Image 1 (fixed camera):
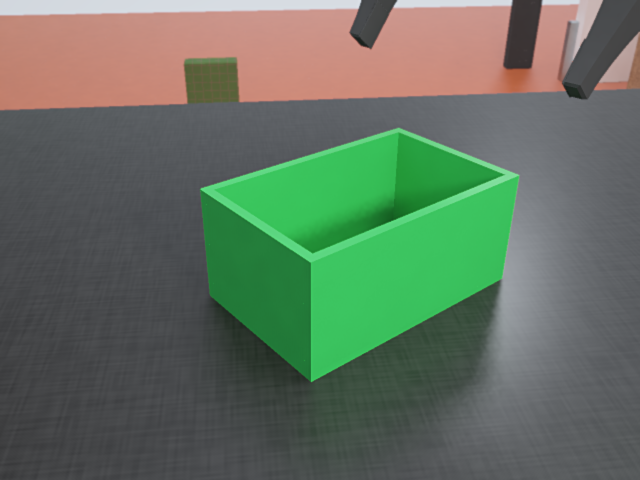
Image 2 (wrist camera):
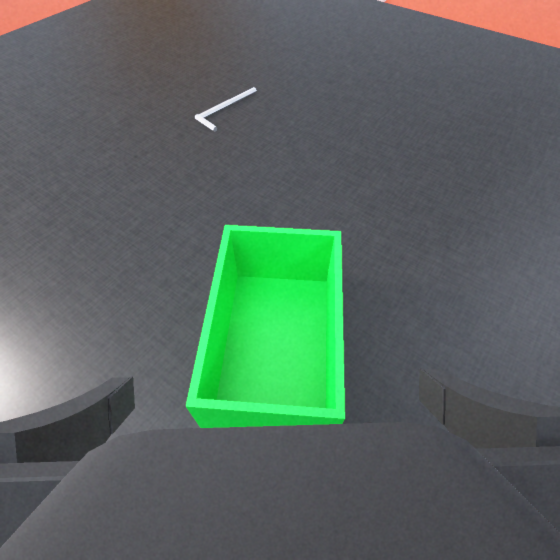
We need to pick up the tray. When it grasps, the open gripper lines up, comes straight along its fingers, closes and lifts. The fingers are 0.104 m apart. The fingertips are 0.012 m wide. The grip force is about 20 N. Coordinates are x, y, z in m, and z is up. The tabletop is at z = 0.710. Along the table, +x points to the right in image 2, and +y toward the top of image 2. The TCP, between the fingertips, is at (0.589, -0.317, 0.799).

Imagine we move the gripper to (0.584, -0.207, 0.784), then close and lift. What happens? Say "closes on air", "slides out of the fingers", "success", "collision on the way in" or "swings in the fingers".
closes on air

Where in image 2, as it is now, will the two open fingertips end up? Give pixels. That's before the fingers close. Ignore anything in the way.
(176, 207) and (360, 203)

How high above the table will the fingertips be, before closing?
0.074 m
